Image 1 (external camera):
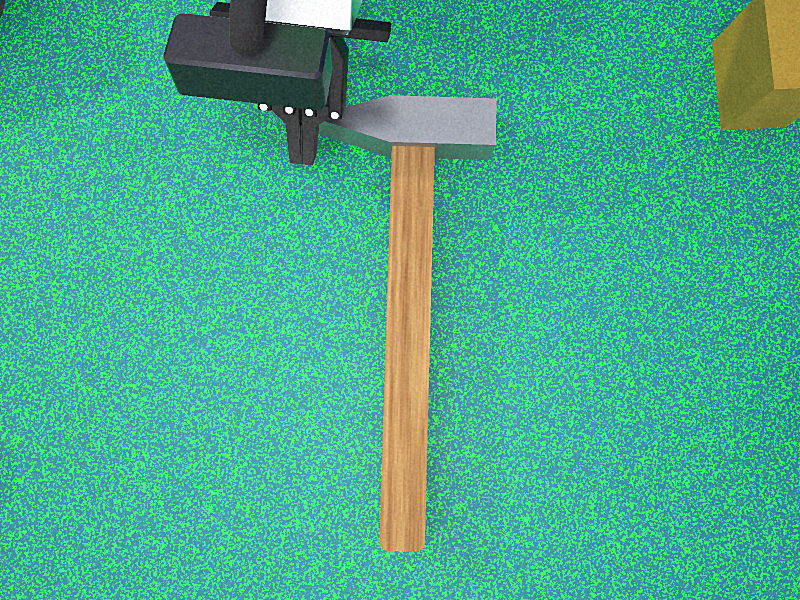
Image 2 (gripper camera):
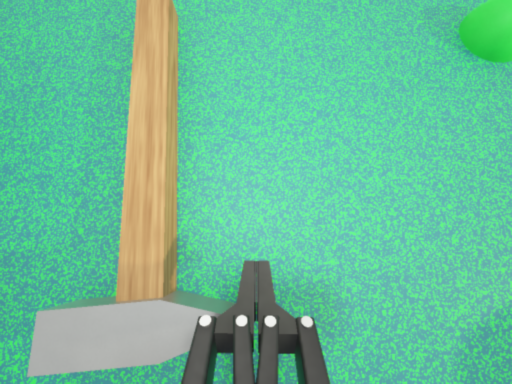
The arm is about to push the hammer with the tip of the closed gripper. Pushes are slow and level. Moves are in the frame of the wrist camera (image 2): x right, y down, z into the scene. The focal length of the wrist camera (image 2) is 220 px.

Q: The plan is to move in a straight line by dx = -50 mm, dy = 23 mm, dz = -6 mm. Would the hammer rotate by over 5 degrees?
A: Yes

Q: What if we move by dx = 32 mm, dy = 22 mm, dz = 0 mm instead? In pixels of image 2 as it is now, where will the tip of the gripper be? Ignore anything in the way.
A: [310, 306]

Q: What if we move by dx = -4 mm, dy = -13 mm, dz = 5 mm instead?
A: [249, 245]

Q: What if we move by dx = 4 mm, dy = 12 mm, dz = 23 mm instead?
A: [261, 275]

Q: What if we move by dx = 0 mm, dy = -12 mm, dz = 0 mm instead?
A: [256, 250]

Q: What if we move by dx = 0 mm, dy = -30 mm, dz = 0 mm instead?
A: [256, 219]

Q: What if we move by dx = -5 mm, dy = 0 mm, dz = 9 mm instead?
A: [247, 264]
